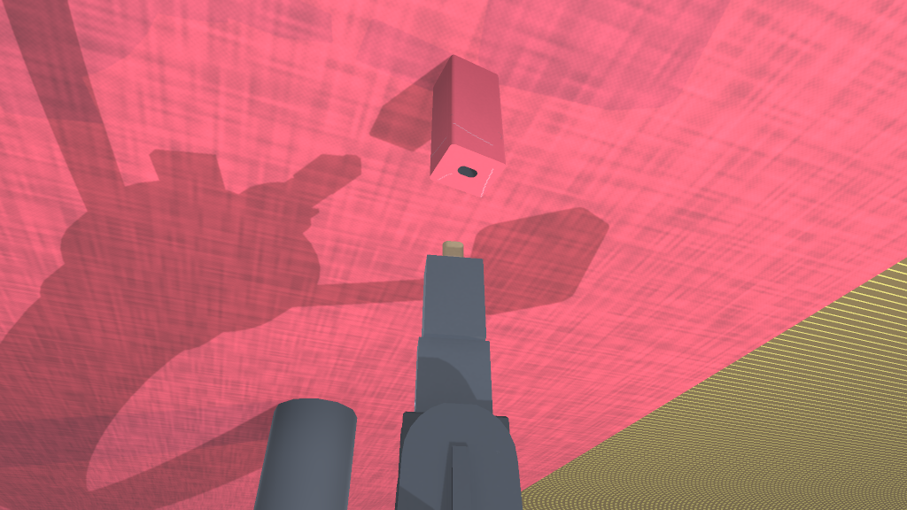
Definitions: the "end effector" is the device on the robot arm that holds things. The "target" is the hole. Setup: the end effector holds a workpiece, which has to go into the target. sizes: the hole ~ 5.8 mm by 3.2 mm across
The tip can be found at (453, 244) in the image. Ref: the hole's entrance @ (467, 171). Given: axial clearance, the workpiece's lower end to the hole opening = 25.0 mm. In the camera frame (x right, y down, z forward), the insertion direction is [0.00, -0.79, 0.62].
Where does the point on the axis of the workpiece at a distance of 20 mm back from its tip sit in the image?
(453, 312)
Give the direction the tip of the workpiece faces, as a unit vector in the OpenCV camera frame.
[0.00, -0.79, 0.62]
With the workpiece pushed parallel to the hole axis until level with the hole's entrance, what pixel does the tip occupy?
(453, 174)
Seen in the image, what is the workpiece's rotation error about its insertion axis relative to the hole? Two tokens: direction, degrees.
anticlockwise 20
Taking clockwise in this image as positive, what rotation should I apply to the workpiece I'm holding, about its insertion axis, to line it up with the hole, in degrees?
+20°
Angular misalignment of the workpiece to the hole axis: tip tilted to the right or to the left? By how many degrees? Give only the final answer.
0°
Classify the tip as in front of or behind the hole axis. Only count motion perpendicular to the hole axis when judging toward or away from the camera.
Behind
